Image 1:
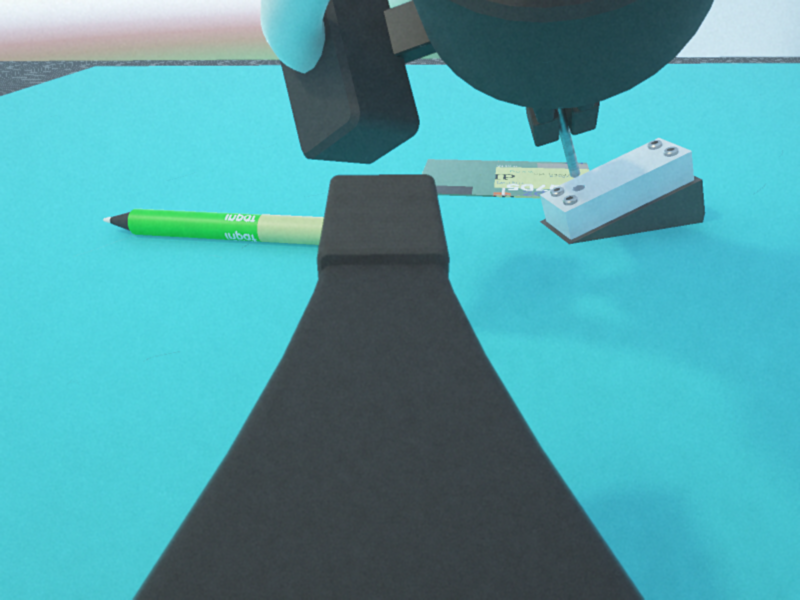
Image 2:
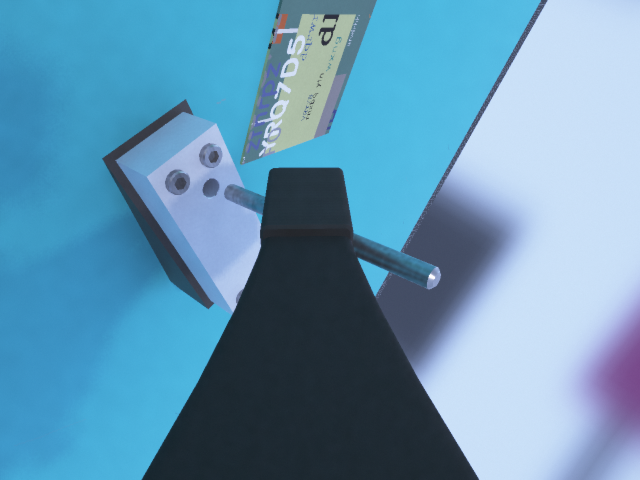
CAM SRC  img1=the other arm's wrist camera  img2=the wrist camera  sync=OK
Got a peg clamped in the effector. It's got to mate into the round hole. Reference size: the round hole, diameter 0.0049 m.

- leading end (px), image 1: [575, 176]
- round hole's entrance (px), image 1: [578, 187]
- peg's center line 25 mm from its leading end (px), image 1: [561, 120]
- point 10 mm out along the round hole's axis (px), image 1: [574, 166]
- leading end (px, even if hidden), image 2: [229, 191]
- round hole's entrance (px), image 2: [211, 188]
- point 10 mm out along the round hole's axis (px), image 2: [238, 201]
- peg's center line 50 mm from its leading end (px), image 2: [405, 266]
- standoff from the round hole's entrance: 5 mm
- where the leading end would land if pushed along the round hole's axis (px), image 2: [217, 185]
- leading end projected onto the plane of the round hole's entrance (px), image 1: [577, 185]
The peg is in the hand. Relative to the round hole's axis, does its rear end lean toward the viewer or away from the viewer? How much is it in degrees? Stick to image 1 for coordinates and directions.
toward, 1 deg
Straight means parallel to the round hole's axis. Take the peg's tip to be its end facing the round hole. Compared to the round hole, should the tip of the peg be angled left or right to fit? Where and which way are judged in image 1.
Left.
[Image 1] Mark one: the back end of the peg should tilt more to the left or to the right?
right
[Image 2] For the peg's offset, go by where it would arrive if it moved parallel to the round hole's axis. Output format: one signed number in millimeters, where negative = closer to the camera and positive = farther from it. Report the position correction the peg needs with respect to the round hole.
-1
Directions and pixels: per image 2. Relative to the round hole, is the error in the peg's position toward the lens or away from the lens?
Away from the lens
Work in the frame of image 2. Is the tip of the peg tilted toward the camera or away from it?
away
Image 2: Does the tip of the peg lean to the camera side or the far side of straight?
It leans to the far side, by 2°.
